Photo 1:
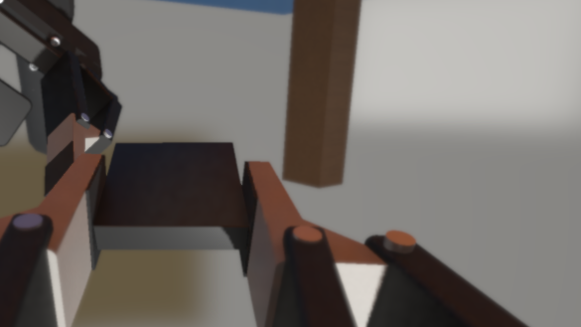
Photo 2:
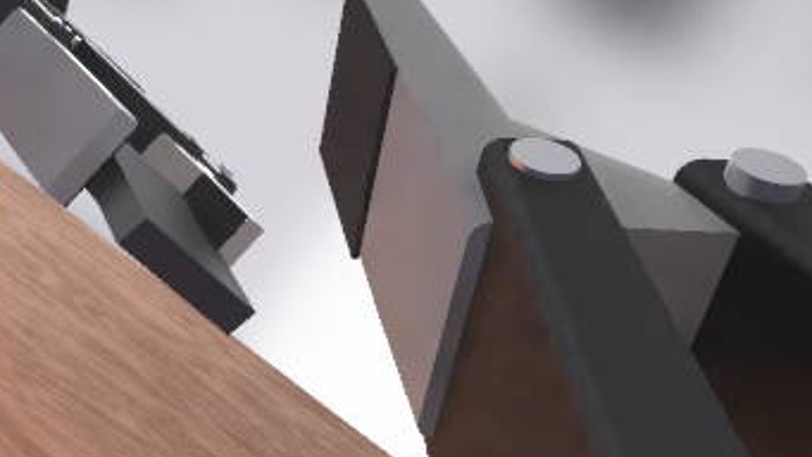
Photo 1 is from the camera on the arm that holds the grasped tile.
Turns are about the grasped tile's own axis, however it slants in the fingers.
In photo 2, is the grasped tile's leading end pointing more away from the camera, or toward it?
Toward
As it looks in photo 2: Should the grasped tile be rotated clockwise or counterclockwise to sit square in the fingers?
Counterclockwise
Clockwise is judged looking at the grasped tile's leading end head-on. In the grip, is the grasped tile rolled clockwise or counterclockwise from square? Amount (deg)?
2° clockwise
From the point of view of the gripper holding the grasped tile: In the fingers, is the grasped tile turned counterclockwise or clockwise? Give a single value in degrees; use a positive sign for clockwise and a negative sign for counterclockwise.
-2
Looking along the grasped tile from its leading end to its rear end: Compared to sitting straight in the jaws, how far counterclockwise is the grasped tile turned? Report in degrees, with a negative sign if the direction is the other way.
-2
